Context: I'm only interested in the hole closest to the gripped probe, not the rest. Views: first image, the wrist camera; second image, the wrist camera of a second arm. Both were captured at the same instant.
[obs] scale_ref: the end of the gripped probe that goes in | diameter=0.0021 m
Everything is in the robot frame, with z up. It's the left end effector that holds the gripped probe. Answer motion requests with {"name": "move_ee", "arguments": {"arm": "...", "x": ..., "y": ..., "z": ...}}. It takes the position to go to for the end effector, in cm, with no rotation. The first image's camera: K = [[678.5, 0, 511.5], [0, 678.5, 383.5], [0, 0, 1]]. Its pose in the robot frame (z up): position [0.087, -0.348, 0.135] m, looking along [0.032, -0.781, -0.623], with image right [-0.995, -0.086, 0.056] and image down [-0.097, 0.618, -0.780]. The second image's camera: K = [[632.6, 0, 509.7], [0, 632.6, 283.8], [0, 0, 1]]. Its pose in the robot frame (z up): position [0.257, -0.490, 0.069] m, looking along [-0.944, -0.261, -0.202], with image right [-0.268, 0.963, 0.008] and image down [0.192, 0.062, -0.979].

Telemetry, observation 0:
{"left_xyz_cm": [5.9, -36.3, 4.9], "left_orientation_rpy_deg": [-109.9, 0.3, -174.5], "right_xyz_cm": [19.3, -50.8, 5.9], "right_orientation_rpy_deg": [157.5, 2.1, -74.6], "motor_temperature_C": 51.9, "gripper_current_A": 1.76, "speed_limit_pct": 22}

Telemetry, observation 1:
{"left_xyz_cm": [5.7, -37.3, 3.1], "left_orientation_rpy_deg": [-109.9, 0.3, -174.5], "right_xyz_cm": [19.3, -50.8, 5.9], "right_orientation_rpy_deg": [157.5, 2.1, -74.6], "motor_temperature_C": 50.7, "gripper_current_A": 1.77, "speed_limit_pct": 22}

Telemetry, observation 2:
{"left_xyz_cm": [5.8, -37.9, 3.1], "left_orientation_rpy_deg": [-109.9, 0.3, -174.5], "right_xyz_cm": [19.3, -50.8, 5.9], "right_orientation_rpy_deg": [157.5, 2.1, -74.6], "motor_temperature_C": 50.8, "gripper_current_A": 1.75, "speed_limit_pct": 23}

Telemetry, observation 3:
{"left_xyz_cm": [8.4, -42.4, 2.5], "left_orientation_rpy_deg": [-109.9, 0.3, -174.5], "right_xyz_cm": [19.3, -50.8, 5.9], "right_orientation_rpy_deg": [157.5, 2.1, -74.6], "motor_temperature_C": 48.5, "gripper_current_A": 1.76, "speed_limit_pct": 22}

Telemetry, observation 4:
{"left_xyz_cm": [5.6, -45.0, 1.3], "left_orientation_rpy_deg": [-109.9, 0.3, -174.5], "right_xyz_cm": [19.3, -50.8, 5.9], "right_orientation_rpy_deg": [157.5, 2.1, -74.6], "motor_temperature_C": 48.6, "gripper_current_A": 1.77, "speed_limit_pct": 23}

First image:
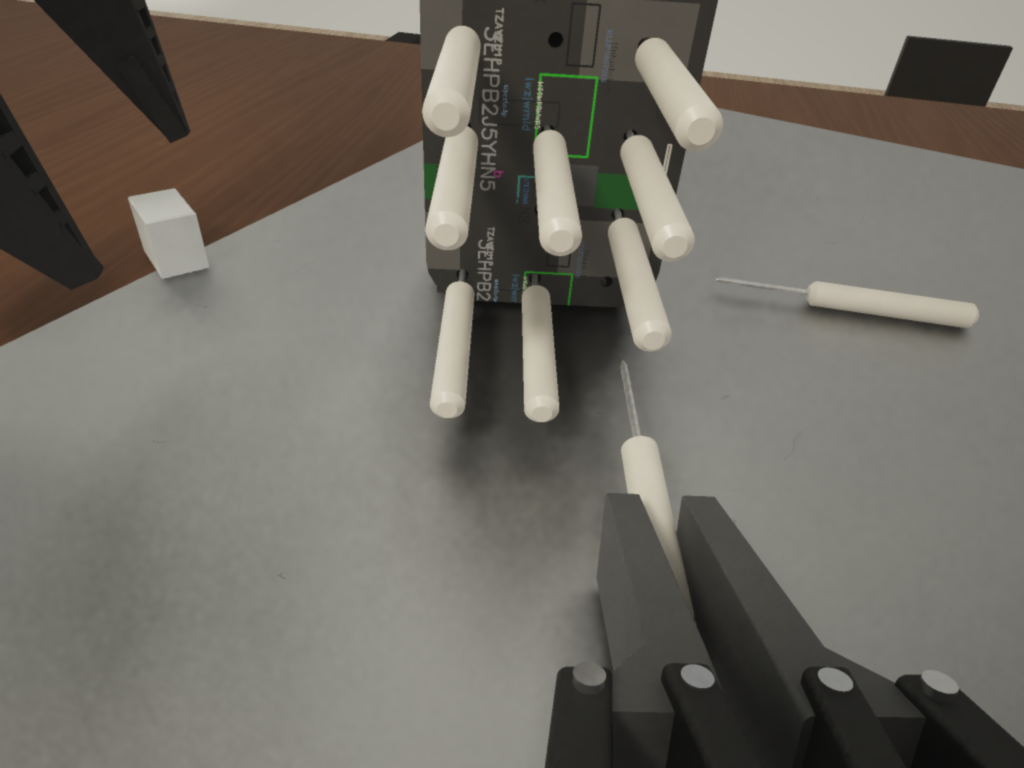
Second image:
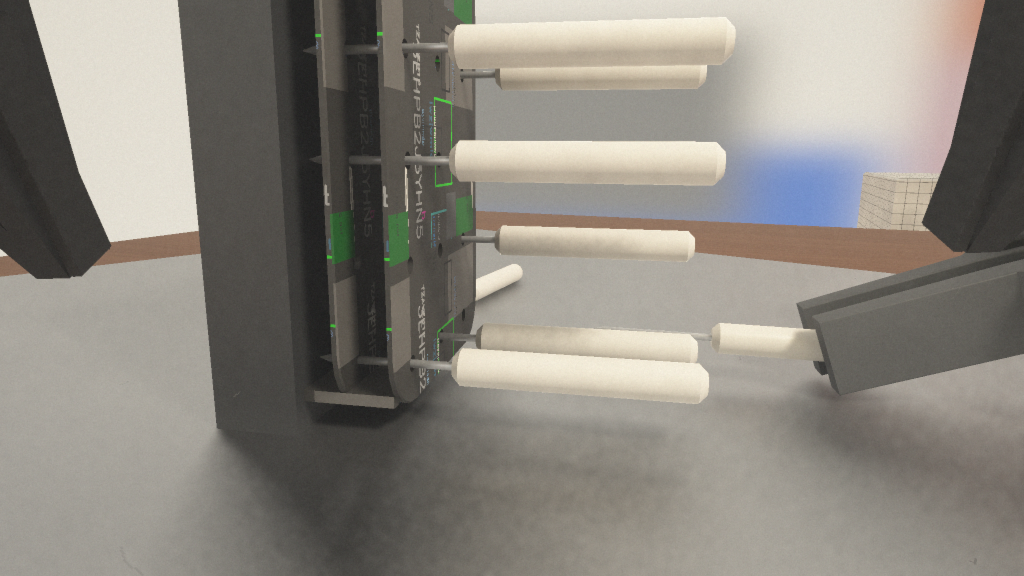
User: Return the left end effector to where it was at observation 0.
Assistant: {"name": "move_ee", "arguments": {"arm": "left", "x": 5.9, "y": -36.3, "z": 4.9}}
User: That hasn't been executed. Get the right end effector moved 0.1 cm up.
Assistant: {"name": "move_ee", "arguments": {"arm": "right", "x": 19.3, "y": -50.8, "z": 6.0}}
